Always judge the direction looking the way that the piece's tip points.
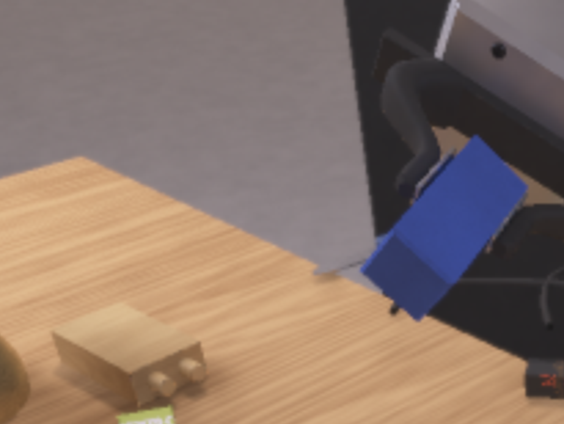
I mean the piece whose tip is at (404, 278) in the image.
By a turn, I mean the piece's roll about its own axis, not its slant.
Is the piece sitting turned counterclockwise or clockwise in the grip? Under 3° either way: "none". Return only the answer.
Counterclockwise

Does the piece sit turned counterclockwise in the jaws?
Yes

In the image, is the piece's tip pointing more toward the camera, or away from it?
Toward
